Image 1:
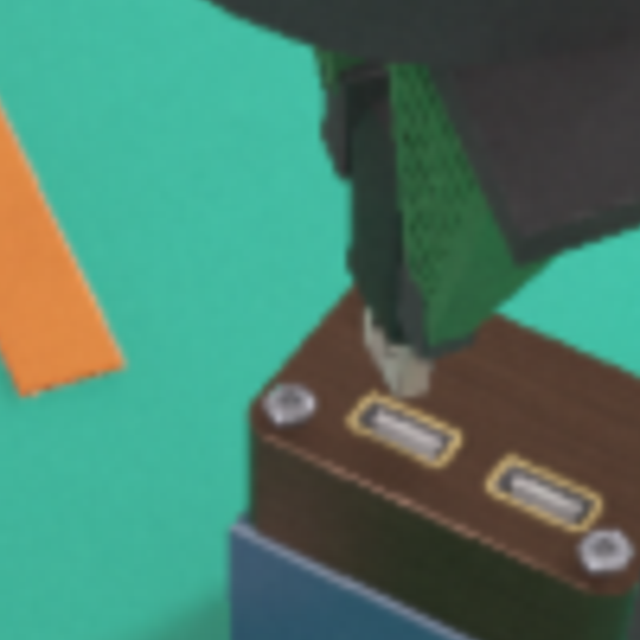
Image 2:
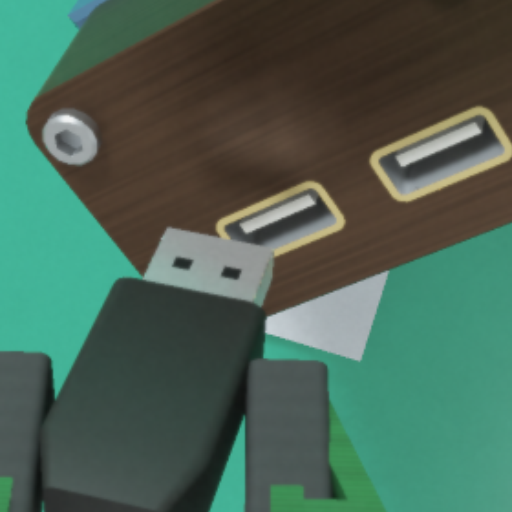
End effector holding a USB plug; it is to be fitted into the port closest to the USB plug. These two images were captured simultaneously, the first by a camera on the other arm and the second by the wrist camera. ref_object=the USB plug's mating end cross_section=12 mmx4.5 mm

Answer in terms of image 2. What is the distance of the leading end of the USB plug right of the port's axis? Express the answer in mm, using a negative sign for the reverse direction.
-4.9

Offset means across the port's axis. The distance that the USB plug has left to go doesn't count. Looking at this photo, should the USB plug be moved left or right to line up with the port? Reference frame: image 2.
It should be moved right.

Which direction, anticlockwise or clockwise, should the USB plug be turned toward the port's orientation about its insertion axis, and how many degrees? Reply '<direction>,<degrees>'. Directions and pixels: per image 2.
anticlockwise,38

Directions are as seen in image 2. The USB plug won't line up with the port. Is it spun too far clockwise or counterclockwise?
It's spun 38° too far clockwise.

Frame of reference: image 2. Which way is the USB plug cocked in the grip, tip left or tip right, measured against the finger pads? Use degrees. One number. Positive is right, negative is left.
+14

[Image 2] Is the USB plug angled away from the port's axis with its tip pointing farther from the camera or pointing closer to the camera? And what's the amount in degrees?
0°
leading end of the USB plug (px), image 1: (395, 364)
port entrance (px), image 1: (404, 430)
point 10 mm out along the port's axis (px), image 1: (408, 377)
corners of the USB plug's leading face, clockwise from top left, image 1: (363, 337), (395, 329), (429, 392), (396, 401)
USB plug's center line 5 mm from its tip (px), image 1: (397, 338)
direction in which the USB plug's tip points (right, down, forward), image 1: [-0.01, 0.61, 0.79]
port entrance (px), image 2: (279, 224)
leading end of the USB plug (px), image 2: (219, 252)
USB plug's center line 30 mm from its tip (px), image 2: (138, 442)
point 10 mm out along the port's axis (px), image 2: (258, 279)
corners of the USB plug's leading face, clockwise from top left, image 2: (167, 225), (274, 247), (272, 279), (166, 258)
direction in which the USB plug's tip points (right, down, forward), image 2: [0.25, -0.67, 0.70]
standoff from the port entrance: 7.3 mm
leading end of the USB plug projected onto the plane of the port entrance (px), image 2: (236, 213)
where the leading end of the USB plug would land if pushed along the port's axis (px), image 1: (393, 403)

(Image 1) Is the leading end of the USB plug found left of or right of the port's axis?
left

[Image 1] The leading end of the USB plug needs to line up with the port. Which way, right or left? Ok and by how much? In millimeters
right, 1.8 mm

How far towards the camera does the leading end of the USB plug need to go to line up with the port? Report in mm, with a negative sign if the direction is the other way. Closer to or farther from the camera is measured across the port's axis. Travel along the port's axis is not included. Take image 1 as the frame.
+4.6
